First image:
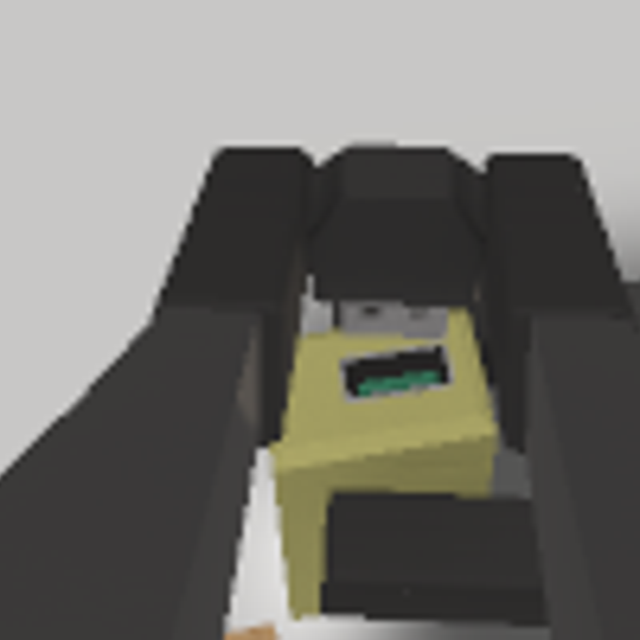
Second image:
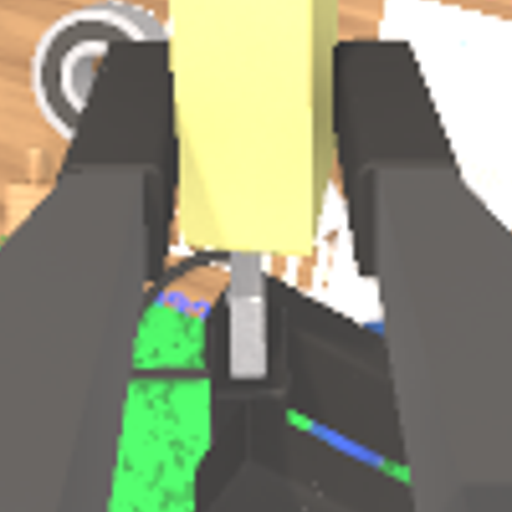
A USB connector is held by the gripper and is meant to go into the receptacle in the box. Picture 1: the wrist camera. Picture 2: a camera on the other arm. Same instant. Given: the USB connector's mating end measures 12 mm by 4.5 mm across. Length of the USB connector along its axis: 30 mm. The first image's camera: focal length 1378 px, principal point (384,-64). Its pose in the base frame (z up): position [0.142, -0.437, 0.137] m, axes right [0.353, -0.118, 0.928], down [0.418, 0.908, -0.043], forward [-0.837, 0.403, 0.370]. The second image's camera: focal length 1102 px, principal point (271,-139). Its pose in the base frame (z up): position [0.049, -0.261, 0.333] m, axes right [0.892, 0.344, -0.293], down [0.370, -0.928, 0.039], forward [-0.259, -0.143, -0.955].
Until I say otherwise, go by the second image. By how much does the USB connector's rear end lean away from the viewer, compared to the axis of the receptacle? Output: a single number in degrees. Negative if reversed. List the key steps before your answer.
Tip at (246,270)
20 mm back along its center line: (249,394)
If it were straight, that would be at (249,394)
The difference has a component of 0.0 px toward the viewer
At about 5.31 px/mm, that's 0.0 / 5.31 = 0.0 mm
Its rear end leans asin(0.0 / 20) = 0° that way
Answer: 0

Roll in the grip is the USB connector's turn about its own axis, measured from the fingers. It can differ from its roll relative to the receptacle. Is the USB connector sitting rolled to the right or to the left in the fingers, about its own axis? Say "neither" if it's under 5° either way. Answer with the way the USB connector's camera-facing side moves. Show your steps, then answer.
Across its tip, its midline runs from (229,270) to (262,269)
Square in the fingers, that would run from (229,270) to (262,269)
So it's rolled about 0°
Answer: neither

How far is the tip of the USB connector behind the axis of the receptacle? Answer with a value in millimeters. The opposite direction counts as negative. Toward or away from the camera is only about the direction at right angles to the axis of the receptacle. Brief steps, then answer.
The second image: tip at (246,270), receptacle at (257,212)
The first image: tip at (394,320), receptacle at (396,372)
Let g be the gap along the axis, d the offset away from the second image's camera, and s the offset to the right in the second image
s ≈ -1.8 mm
In the second image it looks 7.3 mm out along the axis: 0.83 g - 0.55 d = 7.3
In the first image it looks -0.4 mm across the axis (right is positive): -1.0 d = -0.4
Solving: g = 9.1 mm, d = 0.4 mm
Answer: 0.4

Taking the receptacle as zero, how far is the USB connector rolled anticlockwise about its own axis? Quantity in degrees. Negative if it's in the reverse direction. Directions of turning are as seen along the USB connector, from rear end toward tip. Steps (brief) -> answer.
Across its tip, its midline runs from (229,270) to (262,269)
Matched to the receptacle, that would run from (229,268) to (262,271)
So it's rolled about 11° clockwise
Answer: -11
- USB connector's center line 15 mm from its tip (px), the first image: (396,250)
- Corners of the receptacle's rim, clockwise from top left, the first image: (342,362), (442,346), (450,382), (348,399)
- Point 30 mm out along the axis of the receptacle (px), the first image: (399,233)
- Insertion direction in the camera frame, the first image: [-0.01, 0.70, 0.71]
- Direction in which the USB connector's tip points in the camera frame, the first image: [-0.01, 0.70, 0.71]
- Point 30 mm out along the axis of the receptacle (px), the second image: (262,402)
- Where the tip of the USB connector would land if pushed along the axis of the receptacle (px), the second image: (244,211)
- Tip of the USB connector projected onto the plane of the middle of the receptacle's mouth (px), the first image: (393,358)
